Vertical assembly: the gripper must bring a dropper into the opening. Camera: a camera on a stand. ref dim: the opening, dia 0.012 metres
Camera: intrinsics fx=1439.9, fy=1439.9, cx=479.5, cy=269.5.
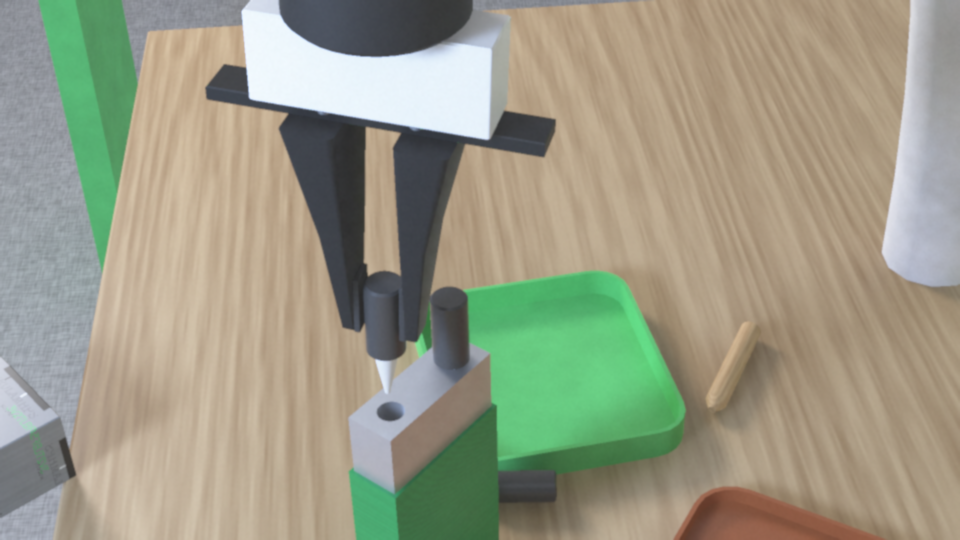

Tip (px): (387, 391)
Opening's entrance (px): (390, 411)
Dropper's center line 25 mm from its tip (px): (386, 347)
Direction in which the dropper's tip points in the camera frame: [-0.01, 0.78, 0.63]
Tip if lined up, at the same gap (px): (388, 389)
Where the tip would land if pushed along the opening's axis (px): (389, 413)

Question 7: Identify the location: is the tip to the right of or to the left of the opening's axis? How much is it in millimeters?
0.6 mm left

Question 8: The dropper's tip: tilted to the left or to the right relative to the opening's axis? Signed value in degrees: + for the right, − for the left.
-2

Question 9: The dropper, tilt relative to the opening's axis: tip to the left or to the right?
Left

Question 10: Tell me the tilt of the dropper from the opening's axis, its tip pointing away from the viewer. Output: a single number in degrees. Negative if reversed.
1

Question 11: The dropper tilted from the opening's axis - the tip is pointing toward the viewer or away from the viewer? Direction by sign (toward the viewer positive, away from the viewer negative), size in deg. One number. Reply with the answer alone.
-1
